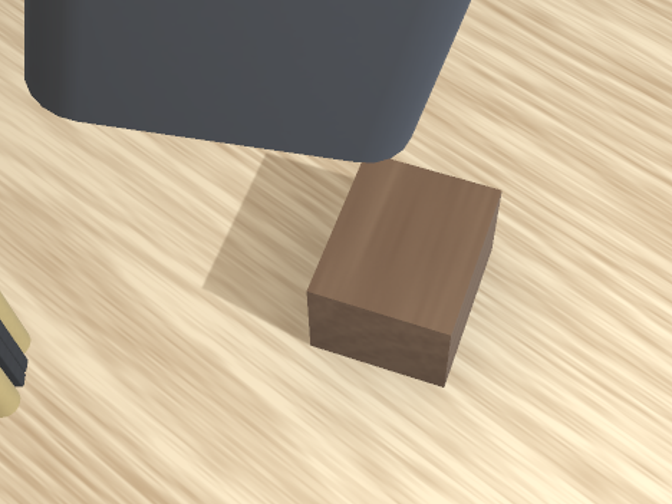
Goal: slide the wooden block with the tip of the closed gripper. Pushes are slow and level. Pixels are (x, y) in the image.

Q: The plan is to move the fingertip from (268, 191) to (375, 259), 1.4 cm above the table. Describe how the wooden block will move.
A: It slides along with almost no turn.
